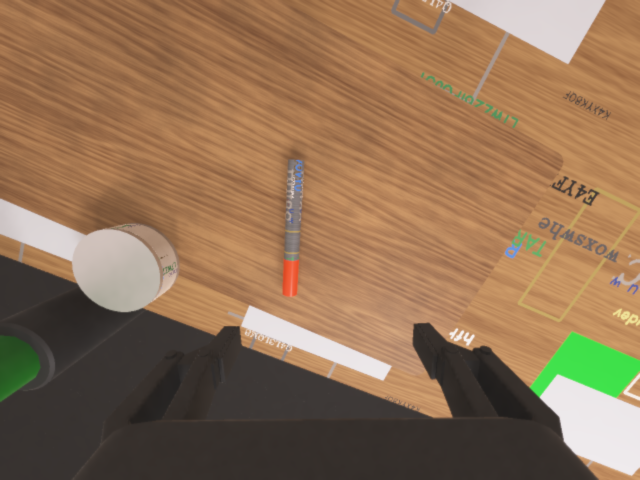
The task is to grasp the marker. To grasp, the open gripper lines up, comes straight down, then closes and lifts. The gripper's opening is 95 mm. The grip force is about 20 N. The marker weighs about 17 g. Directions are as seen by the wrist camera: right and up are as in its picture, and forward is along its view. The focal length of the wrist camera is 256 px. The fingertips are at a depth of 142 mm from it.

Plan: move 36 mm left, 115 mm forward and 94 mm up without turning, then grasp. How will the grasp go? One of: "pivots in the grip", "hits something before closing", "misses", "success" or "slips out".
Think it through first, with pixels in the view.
Open fingertips: (240, 200) and (335, 197)
Their height above the table: 8 mm
Way in: clear.
The fingers overlap it by 8 mm from their tips.
Width at the pads: 15 mm
Once gripped, the pads press on it about 5° from head-on.
Weight: about 17 g
Center of mass: (292, 231), 33 mm horizontally from the middle of where it's gripped
The pads can hold that.
Answer: success

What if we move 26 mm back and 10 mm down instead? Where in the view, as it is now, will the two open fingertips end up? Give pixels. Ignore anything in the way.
(224, 379) and (433, 377)

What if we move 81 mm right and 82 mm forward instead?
(362, 301) and (472, 299)

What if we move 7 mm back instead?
(236, 341) and (417, 339)

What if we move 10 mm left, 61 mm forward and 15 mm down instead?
(252, 326) and (371, 324)

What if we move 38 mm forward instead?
(257, 316) and (393, 314)

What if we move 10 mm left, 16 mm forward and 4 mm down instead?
(232, 332) and (386, 330)

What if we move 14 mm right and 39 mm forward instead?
(278, 315) and (412, 313)

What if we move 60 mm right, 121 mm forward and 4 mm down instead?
(335, 296) and (428, 294)
